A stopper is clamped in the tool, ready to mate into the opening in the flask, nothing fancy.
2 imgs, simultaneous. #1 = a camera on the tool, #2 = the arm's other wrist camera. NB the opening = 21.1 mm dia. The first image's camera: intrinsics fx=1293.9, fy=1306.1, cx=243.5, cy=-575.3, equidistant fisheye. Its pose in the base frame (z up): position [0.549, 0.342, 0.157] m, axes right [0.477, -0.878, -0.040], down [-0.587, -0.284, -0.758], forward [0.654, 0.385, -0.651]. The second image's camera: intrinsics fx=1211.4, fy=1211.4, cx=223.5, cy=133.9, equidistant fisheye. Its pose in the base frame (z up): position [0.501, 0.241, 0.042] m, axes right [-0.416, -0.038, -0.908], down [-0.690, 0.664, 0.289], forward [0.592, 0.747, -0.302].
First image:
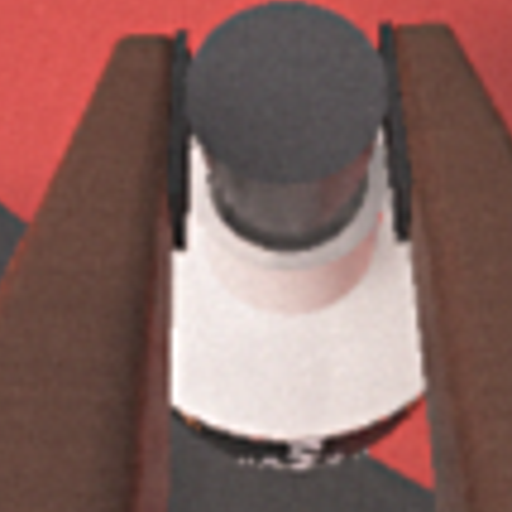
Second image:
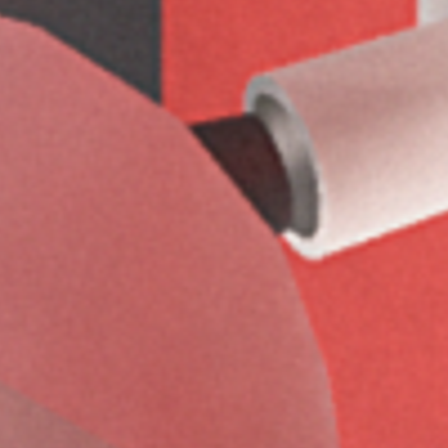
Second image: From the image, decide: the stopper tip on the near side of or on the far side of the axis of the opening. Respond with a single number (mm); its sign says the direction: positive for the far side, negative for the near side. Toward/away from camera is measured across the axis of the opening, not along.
-0.2
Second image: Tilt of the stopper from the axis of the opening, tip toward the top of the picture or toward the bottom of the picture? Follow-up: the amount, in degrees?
0°
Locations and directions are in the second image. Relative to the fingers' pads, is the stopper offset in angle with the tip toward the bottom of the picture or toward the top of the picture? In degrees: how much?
Can't tell exactly from this view: probably between 31° up and 8° down. I'd look again from closer, or from another side.
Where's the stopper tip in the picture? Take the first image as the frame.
[288, 172]
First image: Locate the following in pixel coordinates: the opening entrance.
[287, 177]
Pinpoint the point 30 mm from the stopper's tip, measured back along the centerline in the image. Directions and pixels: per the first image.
[286, 96]
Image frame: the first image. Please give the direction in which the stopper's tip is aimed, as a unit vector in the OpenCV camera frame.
[0.04, 0.76, 0.65]
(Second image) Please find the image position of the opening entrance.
[284, 167]
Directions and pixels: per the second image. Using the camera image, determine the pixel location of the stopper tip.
[265, 172]
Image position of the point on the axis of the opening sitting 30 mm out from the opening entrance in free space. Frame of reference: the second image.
[77, 235]
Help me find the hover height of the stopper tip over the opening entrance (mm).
2.9 mm
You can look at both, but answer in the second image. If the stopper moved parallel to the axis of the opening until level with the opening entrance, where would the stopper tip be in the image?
[284, 166]
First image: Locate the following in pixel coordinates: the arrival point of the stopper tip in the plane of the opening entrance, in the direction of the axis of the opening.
[288, 178]
